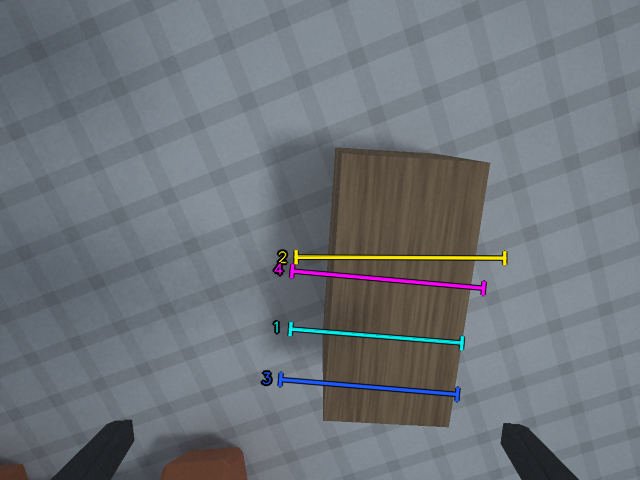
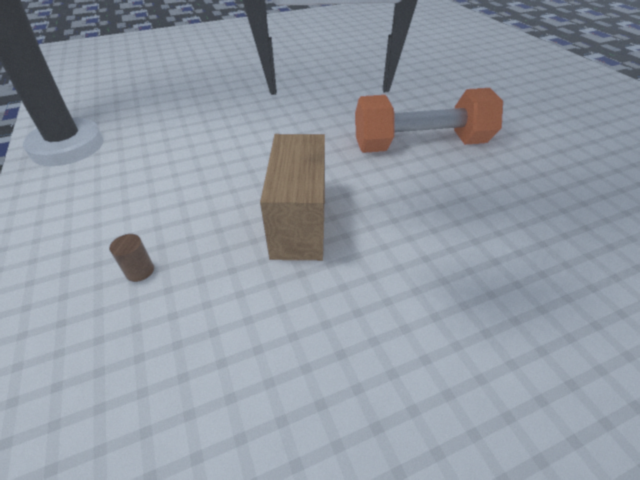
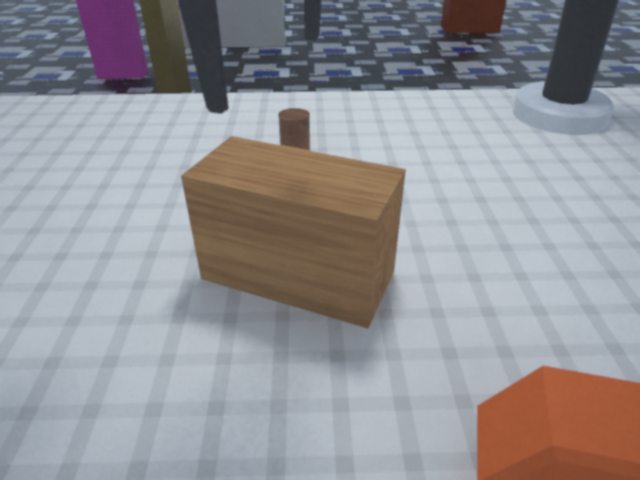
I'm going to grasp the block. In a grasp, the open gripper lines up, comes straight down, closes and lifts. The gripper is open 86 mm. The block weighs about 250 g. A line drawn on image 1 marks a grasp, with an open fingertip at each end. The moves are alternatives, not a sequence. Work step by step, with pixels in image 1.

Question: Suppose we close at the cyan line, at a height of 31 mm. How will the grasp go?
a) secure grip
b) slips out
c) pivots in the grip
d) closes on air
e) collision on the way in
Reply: Open fingertips: (290, 329) and (461, 343)
Way in: clear.
The fingers overlap it by 42 mm from their tips.
Width at the pads: 51 mm
Once gripped, the pads press on it head-on.
Weight: about 250 g
Center of mass: (385, 271), 36 mm horizontally from the middle of where it's gripped
The pads can hold that.
Answer: a

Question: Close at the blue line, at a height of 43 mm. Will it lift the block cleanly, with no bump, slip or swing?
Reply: Open fingertips: (280, 379) and (457, 394)
Way in: clear.
The fingers overlap it by 30 mm from their tips.
They meet a corner or a slope.
That's too steep for friction to hold.
Answer: No.
